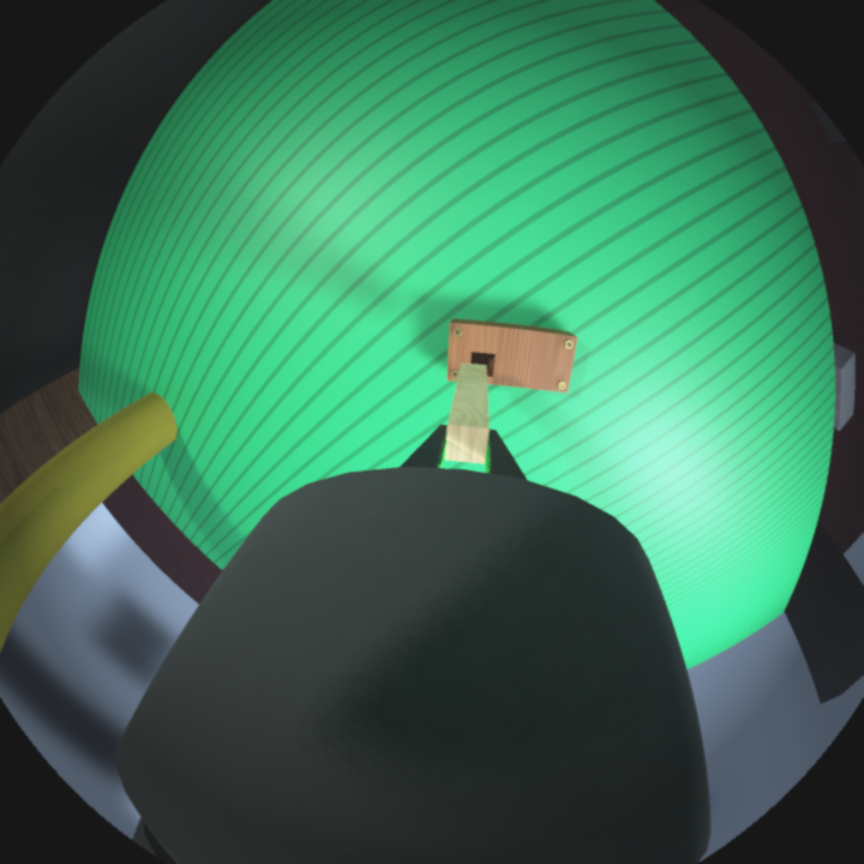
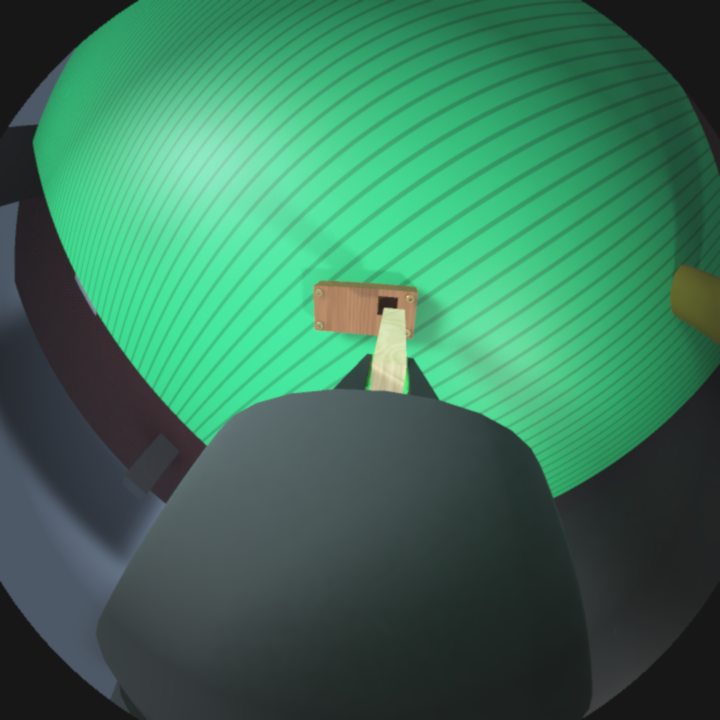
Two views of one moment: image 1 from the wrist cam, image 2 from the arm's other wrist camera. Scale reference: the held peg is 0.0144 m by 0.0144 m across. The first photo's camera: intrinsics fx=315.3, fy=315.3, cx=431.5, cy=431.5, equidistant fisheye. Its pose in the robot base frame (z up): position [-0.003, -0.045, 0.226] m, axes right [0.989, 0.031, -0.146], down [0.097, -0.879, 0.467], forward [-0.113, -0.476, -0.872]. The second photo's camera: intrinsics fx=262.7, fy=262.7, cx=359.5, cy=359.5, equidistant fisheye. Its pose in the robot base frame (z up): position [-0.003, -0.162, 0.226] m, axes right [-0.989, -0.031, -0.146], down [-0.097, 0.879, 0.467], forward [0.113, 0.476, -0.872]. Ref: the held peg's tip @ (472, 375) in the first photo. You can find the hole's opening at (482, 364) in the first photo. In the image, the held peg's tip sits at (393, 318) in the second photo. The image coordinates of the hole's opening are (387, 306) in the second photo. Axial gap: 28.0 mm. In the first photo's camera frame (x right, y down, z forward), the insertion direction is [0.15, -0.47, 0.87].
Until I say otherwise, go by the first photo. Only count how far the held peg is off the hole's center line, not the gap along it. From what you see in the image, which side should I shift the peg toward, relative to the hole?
The right
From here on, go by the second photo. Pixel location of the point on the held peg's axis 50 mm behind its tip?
(390, 349)
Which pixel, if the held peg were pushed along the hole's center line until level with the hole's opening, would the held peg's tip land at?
(394, 307)
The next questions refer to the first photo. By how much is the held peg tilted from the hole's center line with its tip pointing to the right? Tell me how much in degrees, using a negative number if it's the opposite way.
0
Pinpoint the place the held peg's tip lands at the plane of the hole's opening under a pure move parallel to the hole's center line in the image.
(473, 363)
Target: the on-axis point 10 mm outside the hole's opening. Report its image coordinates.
(482, 368)
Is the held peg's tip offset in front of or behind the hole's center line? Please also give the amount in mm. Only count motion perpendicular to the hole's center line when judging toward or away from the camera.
In front, 0.6 mm
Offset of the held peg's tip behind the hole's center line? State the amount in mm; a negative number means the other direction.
-0.6
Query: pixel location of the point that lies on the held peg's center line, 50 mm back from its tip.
(469, 410)
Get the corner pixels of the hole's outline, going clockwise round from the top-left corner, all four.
(471, 351), (495, 353), (493, 376), (469, 374)
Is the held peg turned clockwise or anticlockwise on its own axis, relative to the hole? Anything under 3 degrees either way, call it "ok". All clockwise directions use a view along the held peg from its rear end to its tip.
ok
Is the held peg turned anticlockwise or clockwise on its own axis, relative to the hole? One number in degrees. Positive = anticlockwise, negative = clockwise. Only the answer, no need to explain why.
0
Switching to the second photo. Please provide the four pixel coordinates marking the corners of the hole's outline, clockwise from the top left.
(378, 295), (398, 297), (396, 316), (377, 314)
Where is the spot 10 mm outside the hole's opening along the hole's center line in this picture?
(386, 309)
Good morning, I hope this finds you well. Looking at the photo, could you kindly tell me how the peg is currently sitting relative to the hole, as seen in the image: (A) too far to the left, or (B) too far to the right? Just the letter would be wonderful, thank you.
B
